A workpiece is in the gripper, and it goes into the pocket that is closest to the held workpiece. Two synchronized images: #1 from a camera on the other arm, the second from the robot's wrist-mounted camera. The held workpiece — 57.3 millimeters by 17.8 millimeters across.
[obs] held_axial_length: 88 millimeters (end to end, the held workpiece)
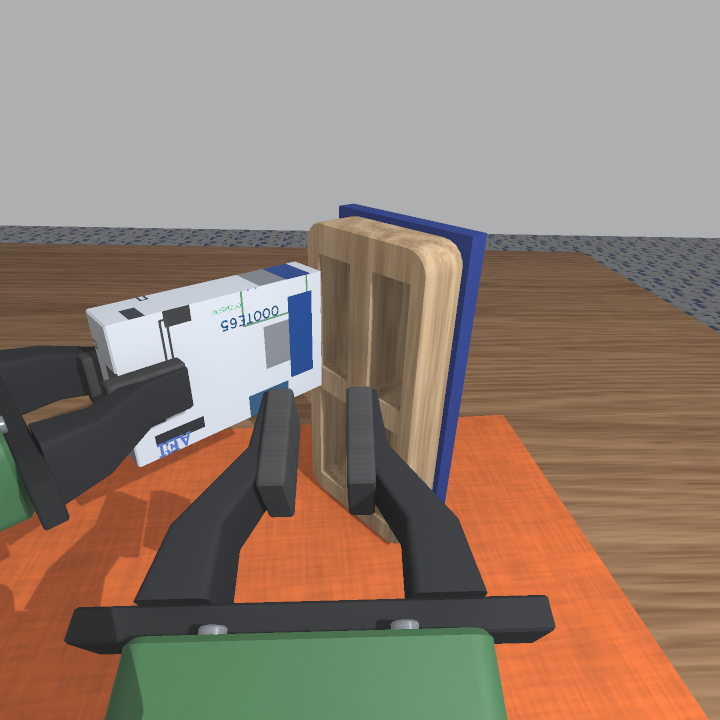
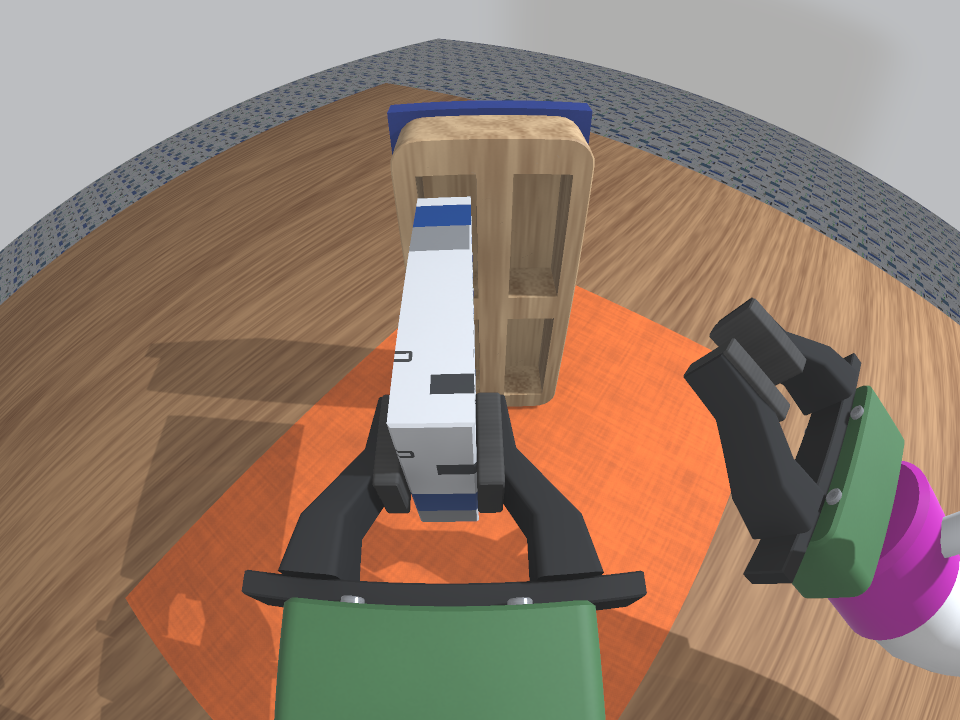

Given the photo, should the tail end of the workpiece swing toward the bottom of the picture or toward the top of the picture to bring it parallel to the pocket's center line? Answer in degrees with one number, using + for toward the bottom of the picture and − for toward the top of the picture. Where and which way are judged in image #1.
0
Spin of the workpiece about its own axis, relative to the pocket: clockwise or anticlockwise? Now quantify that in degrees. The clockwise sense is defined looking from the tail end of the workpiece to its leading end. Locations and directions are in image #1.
0 deg
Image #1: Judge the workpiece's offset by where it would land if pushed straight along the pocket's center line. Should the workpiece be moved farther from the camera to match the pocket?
Yes
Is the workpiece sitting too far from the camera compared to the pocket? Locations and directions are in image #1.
No
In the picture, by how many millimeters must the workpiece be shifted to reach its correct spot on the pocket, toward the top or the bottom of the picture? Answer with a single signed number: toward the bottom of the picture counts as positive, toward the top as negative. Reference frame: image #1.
+1.2 mm
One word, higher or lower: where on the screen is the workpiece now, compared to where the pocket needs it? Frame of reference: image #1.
higher
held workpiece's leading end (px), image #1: (309, 325)
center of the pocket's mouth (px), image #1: (333, 319)
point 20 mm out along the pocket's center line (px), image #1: (301, 330)
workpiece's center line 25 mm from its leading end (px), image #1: (264, 340)
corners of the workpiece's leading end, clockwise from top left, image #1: (297, 262), (320, 271), (321, 382), (300, 370)
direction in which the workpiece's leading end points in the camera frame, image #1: [0.72, -0.31, 0.63]
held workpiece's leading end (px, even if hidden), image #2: (448, 262)
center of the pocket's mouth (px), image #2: (449, 243)
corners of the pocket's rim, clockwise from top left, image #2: (415, 176), (476, 174), (478, 298), (429, 299)
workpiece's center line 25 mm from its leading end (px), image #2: (446, 308)
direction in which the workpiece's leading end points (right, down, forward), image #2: [-0.02, -0.77, 0.64]
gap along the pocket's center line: 14.8 mm
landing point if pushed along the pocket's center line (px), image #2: (449, 240)
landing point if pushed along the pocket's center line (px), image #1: (333, 316)
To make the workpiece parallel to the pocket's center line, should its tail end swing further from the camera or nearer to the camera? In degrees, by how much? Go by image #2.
0 deg
